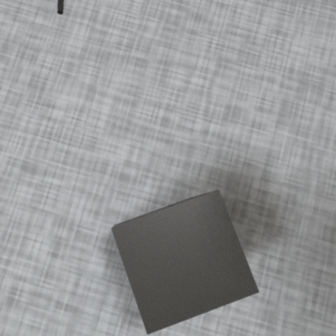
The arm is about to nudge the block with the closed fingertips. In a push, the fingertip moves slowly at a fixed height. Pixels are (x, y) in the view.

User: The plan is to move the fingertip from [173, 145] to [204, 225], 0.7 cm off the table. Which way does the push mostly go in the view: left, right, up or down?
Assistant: down

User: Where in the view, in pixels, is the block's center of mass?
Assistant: [174, 252]

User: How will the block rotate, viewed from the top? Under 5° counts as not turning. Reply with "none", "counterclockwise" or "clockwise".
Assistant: clockwise
